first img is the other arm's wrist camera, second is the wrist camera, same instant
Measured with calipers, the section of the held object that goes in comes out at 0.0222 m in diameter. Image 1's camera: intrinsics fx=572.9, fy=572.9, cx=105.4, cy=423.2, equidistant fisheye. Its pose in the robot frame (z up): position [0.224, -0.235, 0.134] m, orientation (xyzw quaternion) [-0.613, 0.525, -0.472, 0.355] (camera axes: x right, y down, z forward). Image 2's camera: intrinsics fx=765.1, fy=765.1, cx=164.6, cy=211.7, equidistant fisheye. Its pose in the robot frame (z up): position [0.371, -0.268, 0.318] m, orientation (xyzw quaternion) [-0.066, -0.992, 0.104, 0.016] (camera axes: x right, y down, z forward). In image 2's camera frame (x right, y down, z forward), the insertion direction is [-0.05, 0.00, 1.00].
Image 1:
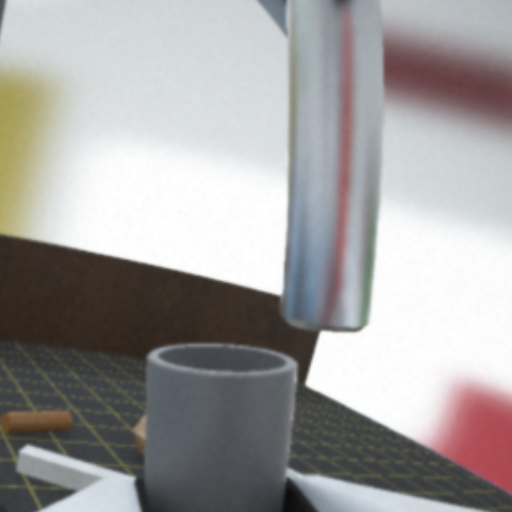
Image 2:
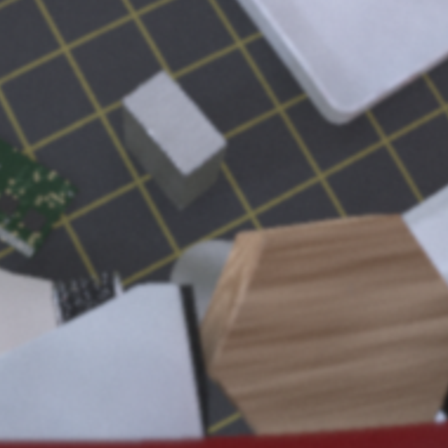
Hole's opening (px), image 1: (222, 357)
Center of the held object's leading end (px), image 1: (324, 325)
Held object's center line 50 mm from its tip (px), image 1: (335, 115)
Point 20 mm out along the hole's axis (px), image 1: (226, 249)
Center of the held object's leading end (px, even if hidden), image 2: (213, 284)
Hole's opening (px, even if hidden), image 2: (317, 380)
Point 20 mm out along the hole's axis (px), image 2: (338, 398)
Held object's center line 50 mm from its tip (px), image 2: (254, 304)
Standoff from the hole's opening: 3.2 mm
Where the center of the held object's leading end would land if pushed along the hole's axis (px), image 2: (212, 283)
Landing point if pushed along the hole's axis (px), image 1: (323, 339)
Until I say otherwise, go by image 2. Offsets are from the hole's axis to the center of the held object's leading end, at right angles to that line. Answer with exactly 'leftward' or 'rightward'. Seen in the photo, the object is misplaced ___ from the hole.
leftward
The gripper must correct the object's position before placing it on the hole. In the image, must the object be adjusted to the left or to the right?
To the right
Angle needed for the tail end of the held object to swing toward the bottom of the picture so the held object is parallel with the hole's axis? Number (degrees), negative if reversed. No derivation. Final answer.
1
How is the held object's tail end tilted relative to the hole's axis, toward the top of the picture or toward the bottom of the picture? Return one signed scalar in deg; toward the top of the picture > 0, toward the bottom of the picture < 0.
1
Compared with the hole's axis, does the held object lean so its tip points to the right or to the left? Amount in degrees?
Left, 2°
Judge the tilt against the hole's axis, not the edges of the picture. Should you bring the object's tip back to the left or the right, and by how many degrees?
The right, 2°
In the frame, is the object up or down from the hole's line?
It's up from the line in the frame.
